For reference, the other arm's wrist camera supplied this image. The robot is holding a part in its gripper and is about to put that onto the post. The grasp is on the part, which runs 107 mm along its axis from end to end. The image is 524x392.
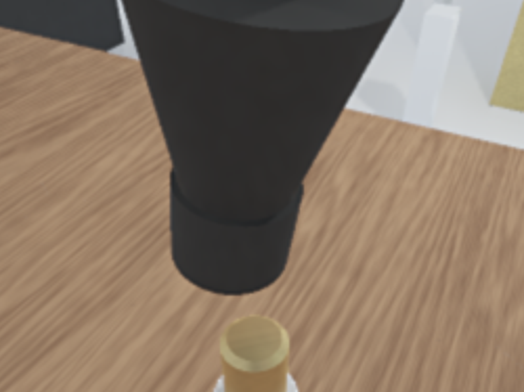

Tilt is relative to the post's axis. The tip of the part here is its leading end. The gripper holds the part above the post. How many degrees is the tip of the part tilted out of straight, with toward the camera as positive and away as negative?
-5°
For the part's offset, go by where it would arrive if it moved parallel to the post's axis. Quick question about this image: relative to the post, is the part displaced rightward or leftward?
It's displaced leftward.
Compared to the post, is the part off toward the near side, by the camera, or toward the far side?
Toward the far side, 9.2 mm.
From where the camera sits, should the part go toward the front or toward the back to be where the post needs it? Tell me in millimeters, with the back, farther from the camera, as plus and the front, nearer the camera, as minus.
-9.2 mm
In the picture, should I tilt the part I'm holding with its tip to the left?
No
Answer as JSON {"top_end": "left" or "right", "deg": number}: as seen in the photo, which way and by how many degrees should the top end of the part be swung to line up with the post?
{"top_end": "left", "deg": 7}
